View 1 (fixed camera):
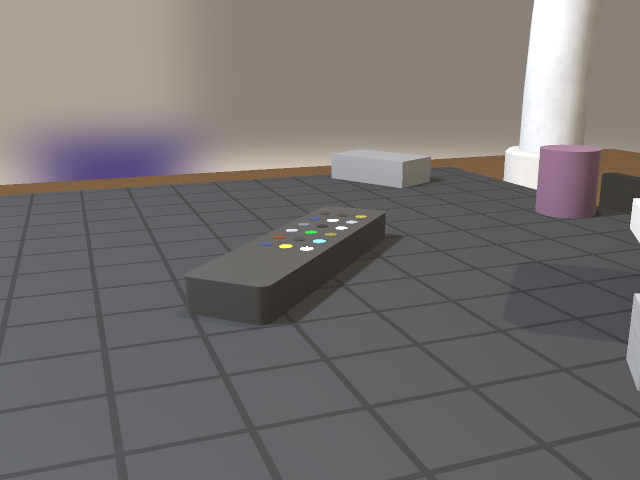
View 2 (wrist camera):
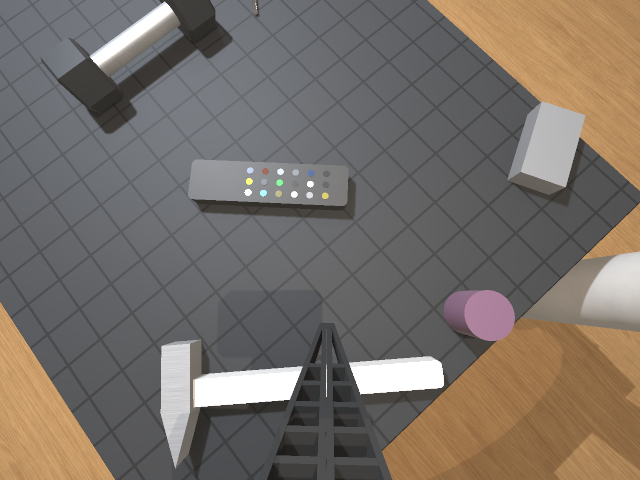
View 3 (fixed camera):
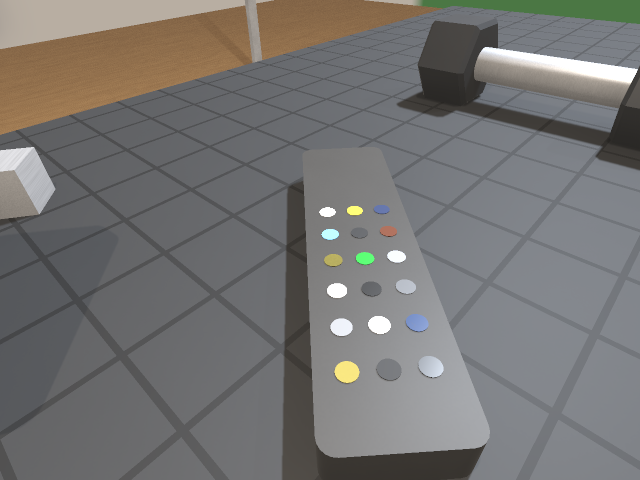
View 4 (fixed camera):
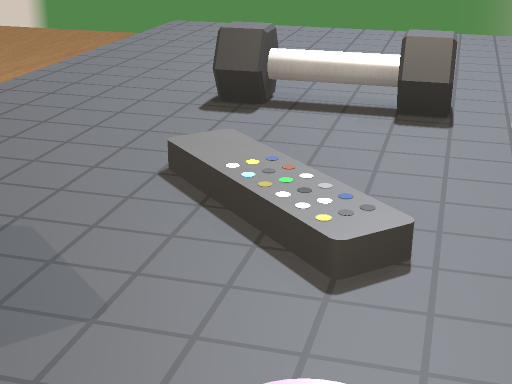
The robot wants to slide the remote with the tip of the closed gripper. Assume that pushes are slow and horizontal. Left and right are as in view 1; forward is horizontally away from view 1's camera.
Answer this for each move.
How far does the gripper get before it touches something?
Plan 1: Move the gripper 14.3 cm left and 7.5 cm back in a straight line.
All the way
